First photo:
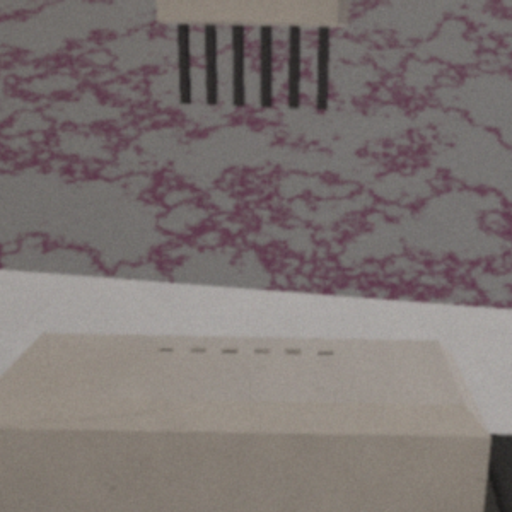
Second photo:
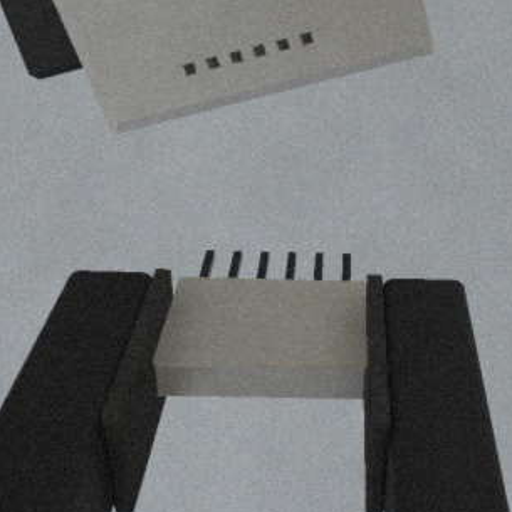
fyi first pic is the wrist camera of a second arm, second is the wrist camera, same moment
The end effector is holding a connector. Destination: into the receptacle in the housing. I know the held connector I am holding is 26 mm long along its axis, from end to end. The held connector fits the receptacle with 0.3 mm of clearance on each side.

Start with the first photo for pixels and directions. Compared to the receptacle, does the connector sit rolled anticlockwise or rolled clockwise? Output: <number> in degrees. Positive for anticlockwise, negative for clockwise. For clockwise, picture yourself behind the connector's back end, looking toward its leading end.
-17

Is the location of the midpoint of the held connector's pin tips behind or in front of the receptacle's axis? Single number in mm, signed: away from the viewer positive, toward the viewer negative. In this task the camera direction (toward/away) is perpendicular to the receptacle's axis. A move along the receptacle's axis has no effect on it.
19.4

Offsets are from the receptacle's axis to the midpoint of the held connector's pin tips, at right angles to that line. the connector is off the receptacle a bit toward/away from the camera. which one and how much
away, 19.4 mm

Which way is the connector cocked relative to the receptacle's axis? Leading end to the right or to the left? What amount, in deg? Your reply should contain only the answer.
0°

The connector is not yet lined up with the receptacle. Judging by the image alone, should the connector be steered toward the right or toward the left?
Toward the left

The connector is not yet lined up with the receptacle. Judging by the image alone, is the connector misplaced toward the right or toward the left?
Toward the right
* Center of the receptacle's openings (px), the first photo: [245, 350]
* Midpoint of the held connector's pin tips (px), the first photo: [252, 106]
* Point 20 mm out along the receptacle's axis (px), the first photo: [243, 163]
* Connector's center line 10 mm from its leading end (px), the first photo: [251, 15]
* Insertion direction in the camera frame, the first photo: [-0.02, 0.93, 0.38]
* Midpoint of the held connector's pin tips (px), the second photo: [278, 255]
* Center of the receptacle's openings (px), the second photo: [247, 54]
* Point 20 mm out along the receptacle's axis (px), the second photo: [230, 105]
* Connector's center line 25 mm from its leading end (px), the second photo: [261, 377]
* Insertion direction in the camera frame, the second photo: [-0.03, -0.52, 0.86]
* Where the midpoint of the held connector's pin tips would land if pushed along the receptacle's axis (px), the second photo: [290, 173]
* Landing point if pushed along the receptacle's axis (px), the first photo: [254, 304]
